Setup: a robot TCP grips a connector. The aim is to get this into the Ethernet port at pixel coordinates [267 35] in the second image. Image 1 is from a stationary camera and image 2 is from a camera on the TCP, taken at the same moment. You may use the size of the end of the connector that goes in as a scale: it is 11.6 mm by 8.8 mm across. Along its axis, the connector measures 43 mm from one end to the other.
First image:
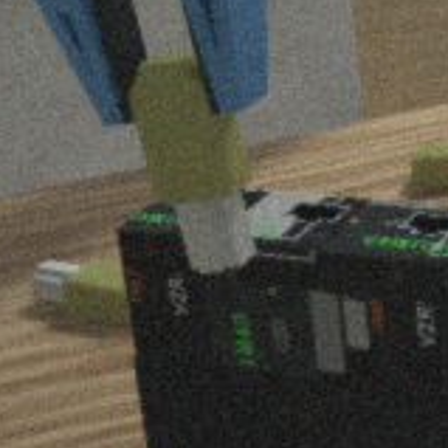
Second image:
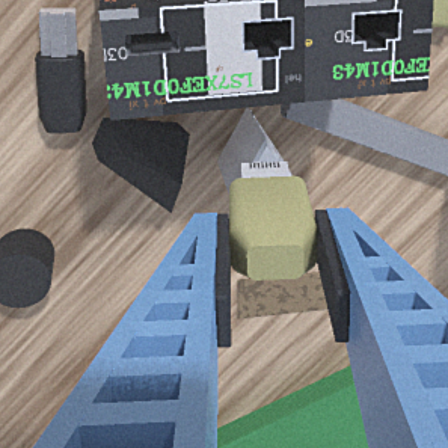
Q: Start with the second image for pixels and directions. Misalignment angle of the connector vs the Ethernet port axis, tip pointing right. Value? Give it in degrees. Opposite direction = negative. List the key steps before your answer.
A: Tip at (264,173)
30 mm back along its center line: (271,231)
If it were straight, that would be at (294,232)
The difference has a component of 22.1 px left
At about 4.56 px/mm, that's 22.1 / 4.56 = 4.8 mm
Its back end leans asin(4.8 / 30) = 9° that way, so its tip points right
Answer: 9

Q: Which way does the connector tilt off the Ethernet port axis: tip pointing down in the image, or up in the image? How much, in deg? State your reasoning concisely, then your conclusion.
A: Tip at (264,173)
30 mm back along its center line: (271,231)
If it were straight, that would be at (294,232)
The difference has a component of 2.9 px up in the image
At about 4.09 px/mm, that's 2.9 / 4.09 = 0.7 mm
Its back end leans asin(0.7 / 30) = 1° that way, so its tip points down in the image
Answer: 1° down

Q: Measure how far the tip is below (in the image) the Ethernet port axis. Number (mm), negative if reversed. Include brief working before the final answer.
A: Tip at (264,173), Ethernet port at (267,35)
Gap along the axis ≈ 3.9 mm
Pushed straight in, it lands at (261,167)
Its miss has a component of 131.9 px down in the image
Scale that way ≈ 3.74 px/mm
Offset = 131.9 / 3.74 = 35.3 mm
Answer: 35.3

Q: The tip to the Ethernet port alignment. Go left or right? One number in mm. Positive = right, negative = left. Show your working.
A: Tip at (264,173), Ethernet port at (267,35)
Gap along the axis ≈ 3.9 mm
Pushed straight in, it lands at (261,167)
Its miss has a component of 5.5 px left
Scale that way ≈ 3.89 px/mm
Offset = 5.5 / 3.89 = 1.4 mm
Answer: 1.4
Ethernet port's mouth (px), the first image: (316,211)
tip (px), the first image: (224,261)
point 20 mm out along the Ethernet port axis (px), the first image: (306,124)
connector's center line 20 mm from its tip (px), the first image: (199,167)
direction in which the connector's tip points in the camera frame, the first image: [0.24, 0.95, 0.19]
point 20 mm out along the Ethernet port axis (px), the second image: (287,56)
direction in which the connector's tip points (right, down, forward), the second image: [-0.03, -0.32, 0.95]
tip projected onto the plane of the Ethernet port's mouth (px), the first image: (226,279)

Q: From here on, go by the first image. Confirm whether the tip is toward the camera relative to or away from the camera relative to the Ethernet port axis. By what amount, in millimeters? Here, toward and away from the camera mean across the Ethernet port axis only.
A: 29.0 mm toward

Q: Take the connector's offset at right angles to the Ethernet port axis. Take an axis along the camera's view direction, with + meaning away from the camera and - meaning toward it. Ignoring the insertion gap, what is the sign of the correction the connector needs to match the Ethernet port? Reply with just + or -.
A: +

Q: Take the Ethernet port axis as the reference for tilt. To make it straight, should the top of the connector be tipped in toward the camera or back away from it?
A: It should be tipped 6 degrees in toward the camera.

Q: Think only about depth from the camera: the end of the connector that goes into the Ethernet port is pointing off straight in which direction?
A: Toward the camera
